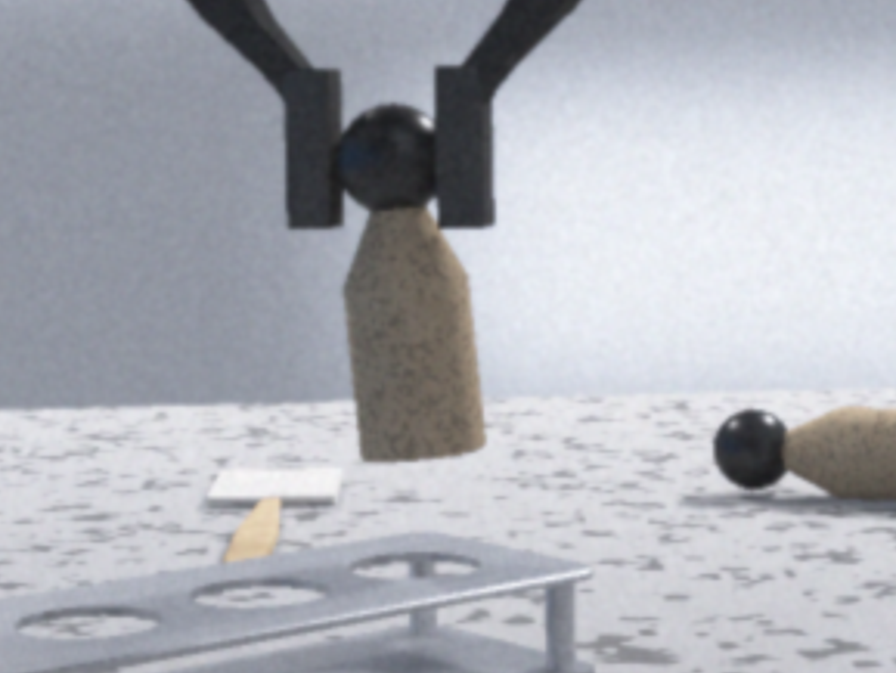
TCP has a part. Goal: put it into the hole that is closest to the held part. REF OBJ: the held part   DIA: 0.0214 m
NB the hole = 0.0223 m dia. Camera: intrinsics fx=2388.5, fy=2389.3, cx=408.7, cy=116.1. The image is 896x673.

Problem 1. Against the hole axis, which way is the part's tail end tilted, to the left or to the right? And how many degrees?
left, 5°

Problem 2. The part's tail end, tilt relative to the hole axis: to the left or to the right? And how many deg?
left, 5°

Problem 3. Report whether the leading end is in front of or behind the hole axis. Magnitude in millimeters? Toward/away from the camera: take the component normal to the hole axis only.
Hard to tell from this view: probably between 2 mm behind and 14 mm behind. I'd look again from closer, or from another side.
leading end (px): x=423, y=453
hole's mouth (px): x=414, y=565
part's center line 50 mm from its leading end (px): x=392, y=155
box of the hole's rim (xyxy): [347, 552, 481, 578]
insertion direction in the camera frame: [0.02, 1.00, 0.01]
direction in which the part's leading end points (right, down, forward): [0.10, 0.99, -0.02]
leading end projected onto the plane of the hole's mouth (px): x=426, y=558
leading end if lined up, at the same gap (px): x=412, y=458
